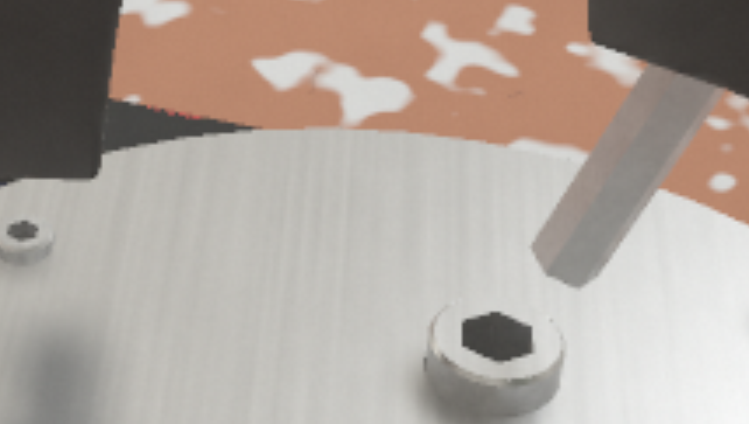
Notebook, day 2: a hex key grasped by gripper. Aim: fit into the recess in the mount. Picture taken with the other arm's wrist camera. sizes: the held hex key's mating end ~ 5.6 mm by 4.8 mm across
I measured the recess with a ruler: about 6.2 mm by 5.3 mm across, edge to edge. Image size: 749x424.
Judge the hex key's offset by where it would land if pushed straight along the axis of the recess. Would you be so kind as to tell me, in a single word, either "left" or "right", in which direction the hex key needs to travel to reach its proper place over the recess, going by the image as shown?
left
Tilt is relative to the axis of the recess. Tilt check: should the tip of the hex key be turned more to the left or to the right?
right
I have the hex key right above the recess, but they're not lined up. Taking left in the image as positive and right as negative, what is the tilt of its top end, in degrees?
-18°
